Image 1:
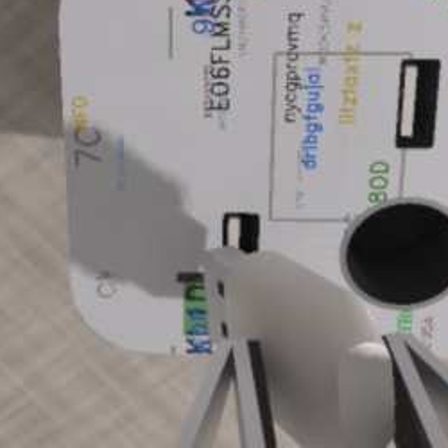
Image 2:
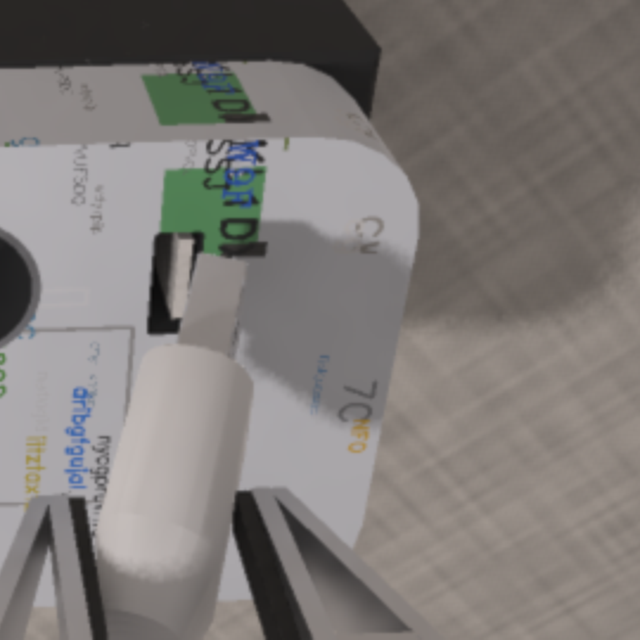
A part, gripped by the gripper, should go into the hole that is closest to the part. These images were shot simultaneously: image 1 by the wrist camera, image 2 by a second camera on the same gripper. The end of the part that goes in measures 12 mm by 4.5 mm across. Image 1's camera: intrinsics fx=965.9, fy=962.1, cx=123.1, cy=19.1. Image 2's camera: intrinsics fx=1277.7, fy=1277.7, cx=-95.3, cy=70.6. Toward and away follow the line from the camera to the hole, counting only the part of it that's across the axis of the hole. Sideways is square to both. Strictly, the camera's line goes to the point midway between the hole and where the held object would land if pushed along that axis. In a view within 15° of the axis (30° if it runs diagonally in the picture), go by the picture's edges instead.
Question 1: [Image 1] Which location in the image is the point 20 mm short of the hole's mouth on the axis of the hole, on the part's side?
(251, 347)

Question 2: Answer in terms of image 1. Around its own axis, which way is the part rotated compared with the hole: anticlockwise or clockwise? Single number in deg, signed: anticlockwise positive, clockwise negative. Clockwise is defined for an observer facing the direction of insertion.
+2

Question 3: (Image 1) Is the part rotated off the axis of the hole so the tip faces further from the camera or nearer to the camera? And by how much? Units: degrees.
further, 14°

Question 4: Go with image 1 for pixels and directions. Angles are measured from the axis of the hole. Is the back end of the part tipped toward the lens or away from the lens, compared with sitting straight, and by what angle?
Toward the lens, 14°

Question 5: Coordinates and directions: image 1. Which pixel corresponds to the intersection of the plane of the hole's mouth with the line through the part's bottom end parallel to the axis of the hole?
(218, 269)

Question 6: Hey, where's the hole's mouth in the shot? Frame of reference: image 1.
(240, 253)

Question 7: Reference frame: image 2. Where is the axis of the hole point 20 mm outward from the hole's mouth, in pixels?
(224, 428)

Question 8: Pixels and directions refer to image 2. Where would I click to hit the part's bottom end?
(219, 296)

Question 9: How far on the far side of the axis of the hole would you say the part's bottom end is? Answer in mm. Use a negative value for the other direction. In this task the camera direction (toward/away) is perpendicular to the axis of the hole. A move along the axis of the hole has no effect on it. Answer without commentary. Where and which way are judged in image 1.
+2.2

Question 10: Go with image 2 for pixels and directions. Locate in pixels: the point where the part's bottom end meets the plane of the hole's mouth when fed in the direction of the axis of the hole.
(206, 262)

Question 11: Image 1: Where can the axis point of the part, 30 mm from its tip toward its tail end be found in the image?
(342, 381)

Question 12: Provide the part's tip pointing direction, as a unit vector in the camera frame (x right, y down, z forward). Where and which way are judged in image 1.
[-0.32, -0.04, 0.95]

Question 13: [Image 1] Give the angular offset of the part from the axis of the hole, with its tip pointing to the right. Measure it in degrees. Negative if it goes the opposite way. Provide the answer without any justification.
-23

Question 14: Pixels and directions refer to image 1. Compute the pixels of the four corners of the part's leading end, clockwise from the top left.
(200, 250), (232, 244), (239, 332), (208, 339)

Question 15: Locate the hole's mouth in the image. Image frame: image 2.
(175, 284)

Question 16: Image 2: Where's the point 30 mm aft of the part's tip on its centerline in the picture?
(151, 593)

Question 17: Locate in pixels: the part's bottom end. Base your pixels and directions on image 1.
(220, 291)

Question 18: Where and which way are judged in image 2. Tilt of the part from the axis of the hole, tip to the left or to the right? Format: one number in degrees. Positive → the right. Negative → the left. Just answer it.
+26

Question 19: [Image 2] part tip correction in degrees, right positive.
-26
